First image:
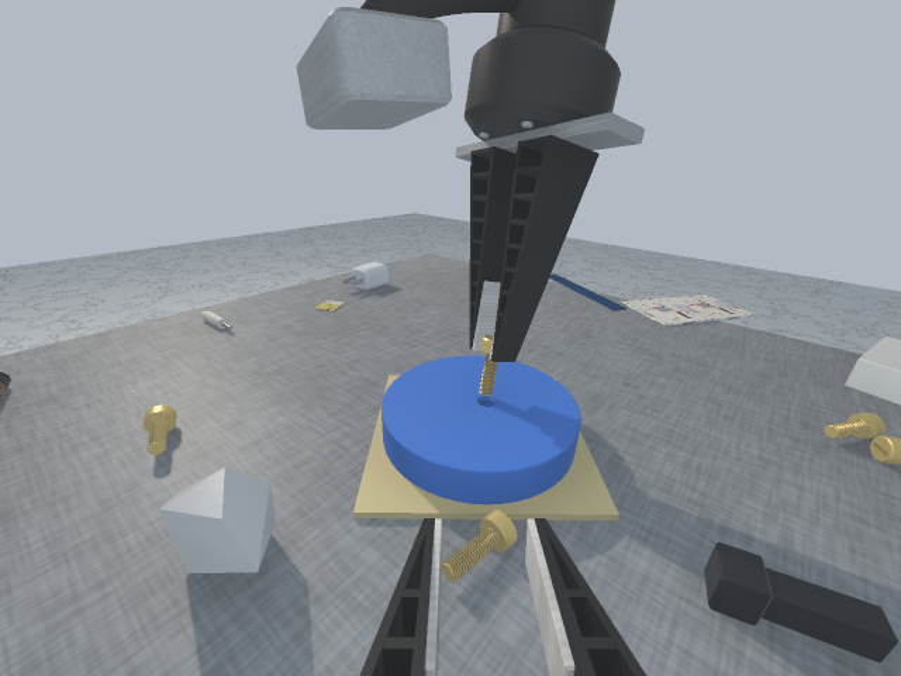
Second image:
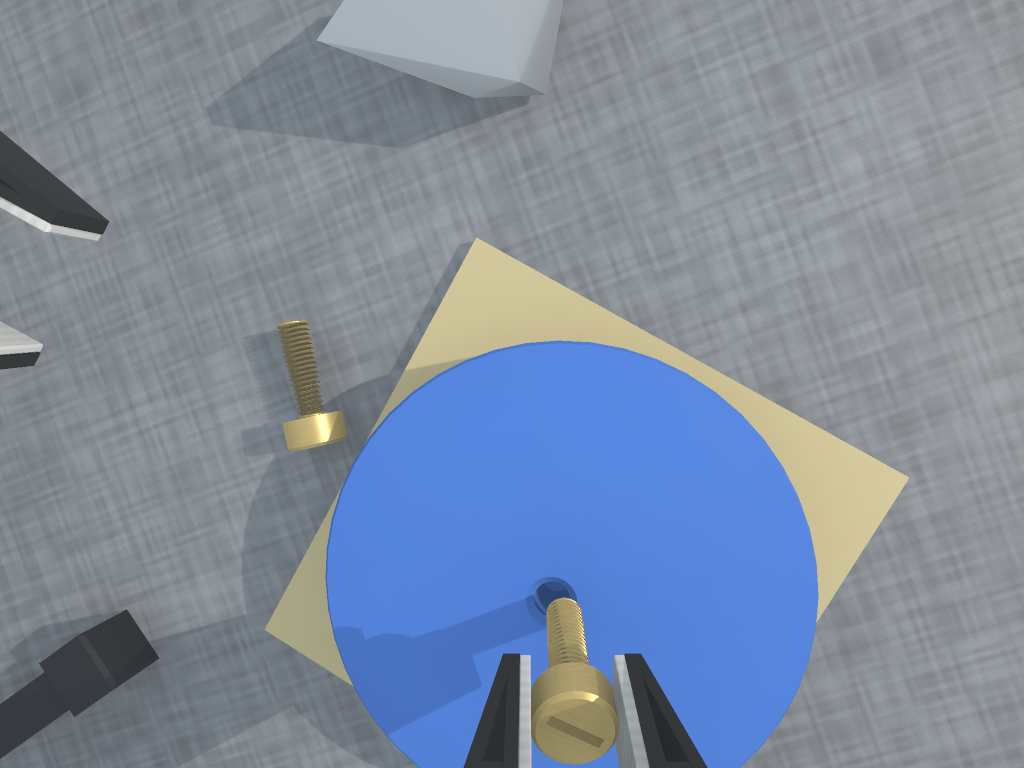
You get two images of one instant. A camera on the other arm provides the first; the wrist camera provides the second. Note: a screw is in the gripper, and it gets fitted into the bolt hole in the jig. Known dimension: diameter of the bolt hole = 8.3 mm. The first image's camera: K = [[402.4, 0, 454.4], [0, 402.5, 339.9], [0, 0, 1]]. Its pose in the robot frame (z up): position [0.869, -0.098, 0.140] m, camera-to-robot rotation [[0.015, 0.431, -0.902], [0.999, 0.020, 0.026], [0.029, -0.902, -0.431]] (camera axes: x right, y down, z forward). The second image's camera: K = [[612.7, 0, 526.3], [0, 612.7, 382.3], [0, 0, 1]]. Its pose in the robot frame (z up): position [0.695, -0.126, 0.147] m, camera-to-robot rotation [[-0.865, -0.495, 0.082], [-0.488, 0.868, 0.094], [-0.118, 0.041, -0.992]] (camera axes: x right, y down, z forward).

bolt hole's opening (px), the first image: (486, 400)
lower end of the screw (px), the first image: (485, 393)
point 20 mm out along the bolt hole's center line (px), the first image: (489, 370)
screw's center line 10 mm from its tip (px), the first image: (488, 376)
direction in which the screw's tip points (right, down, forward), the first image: [-0.16, 0.96, 0.23]
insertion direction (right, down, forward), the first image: [-0.03, 0.90, 0.43]
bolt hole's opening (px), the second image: (551, 602)
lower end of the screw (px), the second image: (563, 612)
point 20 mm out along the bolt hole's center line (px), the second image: (543, 642)
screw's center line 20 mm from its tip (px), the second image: (570, 677)
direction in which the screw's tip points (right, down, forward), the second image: [0.00, -0.26, 0.97]
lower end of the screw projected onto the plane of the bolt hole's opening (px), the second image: (564, 606)
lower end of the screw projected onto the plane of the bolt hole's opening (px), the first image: (485, 397)

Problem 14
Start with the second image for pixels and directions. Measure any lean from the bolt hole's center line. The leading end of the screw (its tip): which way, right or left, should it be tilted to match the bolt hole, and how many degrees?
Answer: Right, 9°

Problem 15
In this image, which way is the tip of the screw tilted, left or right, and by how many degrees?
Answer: Left, 9 degrees

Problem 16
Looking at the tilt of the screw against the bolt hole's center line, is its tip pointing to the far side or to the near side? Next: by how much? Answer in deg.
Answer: 11 degrees to the near side

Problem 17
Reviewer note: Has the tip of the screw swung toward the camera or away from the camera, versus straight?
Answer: The tip has swung 11° toward the camera.

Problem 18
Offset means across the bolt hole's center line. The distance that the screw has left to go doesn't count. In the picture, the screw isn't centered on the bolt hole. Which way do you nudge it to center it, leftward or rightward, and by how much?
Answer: Leftward, 3.1 mm

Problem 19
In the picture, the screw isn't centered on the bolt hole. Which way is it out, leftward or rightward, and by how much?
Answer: Rightward, 3.1 mm
